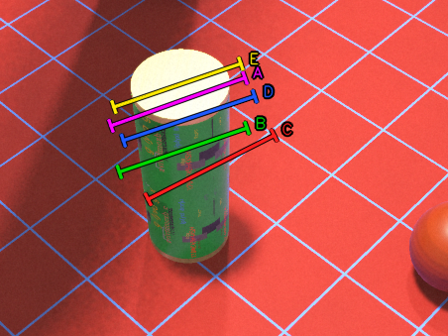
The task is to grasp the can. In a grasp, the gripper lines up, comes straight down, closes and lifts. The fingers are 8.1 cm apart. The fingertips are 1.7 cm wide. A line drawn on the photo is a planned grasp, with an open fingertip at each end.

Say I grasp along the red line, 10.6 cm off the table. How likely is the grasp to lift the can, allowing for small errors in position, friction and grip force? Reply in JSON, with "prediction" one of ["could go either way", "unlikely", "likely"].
{"prediction": "unlikely"}
